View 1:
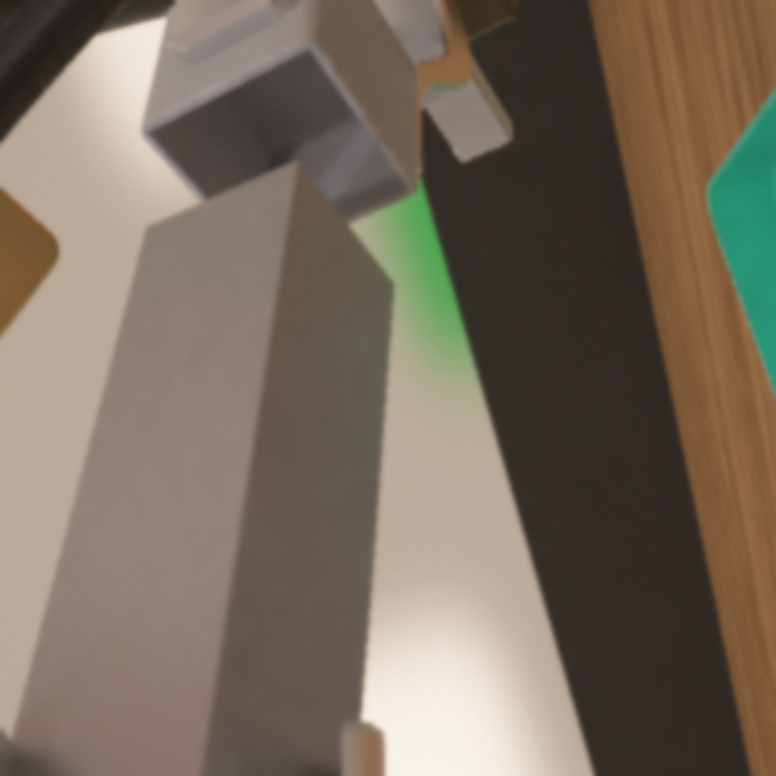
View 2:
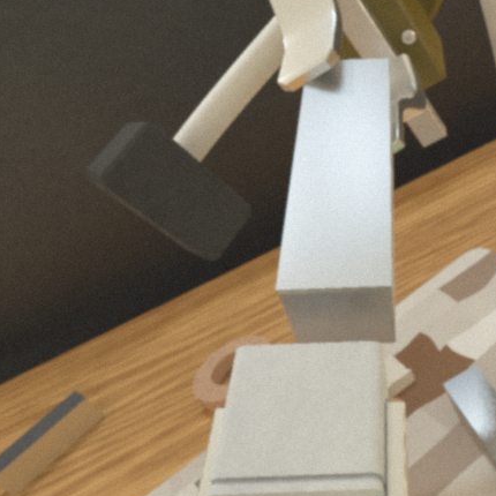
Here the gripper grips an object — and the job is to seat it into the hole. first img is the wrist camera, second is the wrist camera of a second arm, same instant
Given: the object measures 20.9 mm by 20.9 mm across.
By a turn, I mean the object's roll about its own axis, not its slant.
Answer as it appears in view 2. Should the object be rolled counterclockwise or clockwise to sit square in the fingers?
Counterclockwise
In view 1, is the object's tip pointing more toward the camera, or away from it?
Away
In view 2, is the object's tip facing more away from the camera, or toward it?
Toward
